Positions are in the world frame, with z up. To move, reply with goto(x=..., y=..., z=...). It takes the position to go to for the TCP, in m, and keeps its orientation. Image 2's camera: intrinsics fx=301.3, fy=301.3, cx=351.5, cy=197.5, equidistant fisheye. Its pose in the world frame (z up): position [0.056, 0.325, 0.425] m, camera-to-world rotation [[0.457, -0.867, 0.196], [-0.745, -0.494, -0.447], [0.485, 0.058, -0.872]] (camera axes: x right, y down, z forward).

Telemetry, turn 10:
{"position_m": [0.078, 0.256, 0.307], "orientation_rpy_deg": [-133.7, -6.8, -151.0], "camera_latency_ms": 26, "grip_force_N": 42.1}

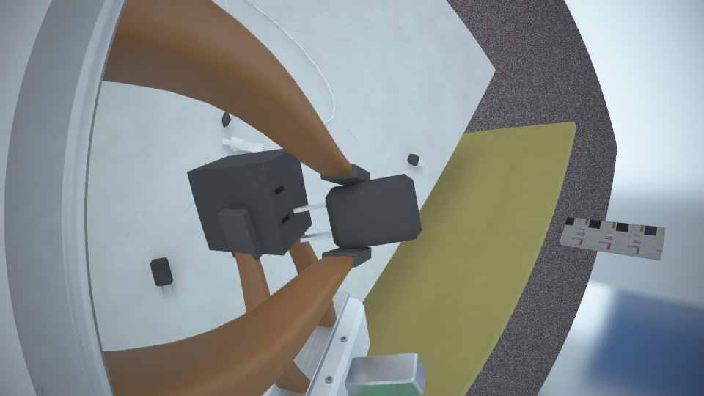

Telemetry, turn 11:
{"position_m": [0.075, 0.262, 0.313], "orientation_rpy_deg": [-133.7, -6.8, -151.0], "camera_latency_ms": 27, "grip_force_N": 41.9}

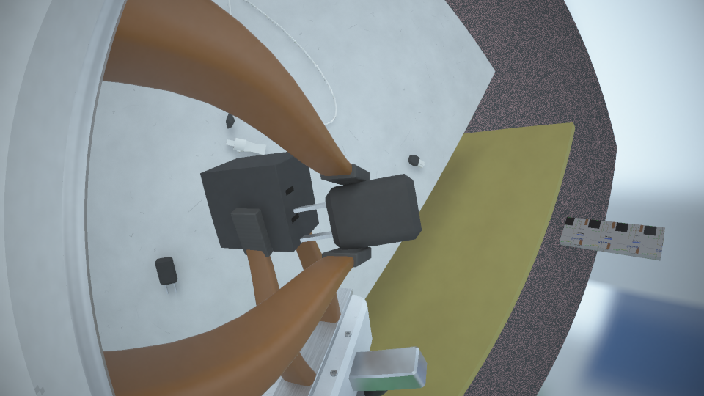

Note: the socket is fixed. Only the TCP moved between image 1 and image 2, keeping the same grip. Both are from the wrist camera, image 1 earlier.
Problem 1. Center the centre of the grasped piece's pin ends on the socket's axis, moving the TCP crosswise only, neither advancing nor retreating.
goto(x=0.083, y=0.266, z=0.311)
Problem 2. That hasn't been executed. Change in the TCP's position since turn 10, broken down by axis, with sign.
[-0.003, 0.006, 0.006]
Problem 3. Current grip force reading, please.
41.9 N
